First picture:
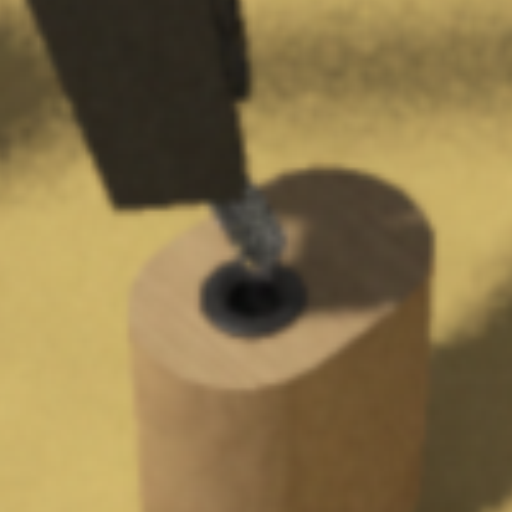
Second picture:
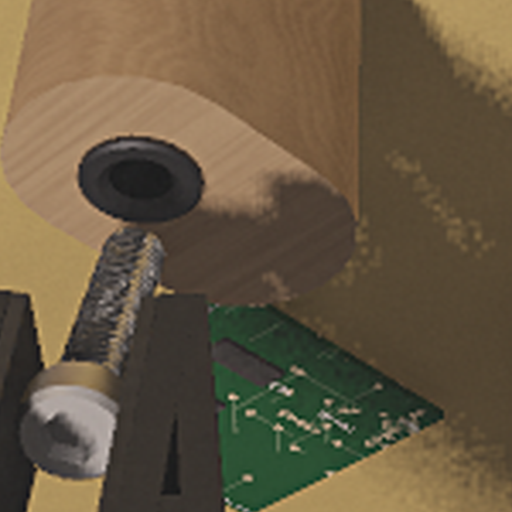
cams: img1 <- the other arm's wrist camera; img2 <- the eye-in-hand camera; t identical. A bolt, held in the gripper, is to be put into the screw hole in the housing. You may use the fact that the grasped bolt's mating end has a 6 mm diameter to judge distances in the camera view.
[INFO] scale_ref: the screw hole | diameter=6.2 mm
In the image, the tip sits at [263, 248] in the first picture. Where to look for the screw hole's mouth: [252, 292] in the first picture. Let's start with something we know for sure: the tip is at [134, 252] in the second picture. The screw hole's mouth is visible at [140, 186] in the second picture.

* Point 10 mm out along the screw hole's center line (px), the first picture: [251, 231]
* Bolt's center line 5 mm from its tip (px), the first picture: [246, 220]
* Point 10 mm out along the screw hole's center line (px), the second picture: [129, 266]
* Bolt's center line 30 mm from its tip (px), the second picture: [71, 437]
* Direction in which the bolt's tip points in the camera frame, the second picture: [-0.03, -0.46, 0.89]
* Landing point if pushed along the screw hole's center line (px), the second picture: [141, 195]
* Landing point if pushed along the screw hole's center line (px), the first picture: [264, 292]

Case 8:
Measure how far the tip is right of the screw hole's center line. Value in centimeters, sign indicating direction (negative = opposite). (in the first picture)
0.1

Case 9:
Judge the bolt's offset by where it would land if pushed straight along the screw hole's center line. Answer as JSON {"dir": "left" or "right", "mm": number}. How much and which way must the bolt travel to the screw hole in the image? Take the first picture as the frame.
{"dir": "left", "mm": 1}

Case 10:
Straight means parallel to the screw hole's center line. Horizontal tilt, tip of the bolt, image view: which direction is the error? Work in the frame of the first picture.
Right

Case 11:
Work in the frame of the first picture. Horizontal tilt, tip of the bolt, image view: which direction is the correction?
Left
